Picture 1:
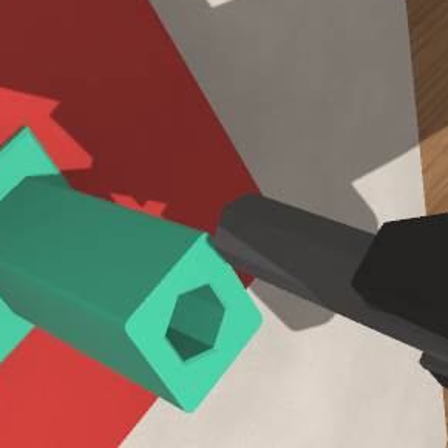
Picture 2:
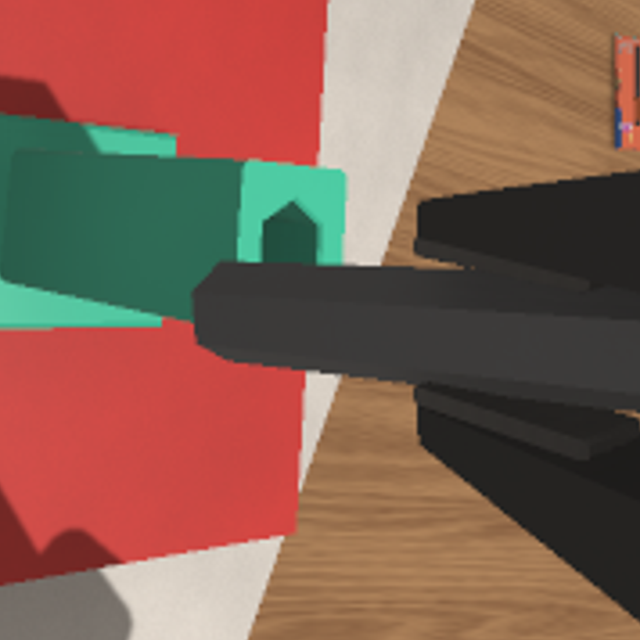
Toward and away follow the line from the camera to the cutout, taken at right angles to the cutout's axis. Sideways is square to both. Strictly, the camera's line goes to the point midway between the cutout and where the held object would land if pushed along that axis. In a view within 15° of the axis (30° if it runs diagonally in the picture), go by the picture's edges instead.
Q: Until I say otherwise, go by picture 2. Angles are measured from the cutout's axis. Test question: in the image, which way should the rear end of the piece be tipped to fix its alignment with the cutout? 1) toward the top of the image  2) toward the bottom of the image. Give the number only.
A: 2
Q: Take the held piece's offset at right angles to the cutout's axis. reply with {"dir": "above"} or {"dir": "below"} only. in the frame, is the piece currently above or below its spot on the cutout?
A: {"dir": "below"}
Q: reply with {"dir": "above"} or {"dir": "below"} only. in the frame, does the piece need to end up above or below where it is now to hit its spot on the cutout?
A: {"dir": "above"}
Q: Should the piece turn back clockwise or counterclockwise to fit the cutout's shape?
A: clockwise
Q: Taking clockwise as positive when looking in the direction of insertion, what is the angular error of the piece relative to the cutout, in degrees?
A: -9°
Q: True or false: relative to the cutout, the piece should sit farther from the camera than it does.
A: True
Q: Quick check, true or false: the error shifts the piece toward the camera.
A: True
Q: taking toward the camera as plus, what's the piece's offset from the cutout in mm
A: +13.3 mm
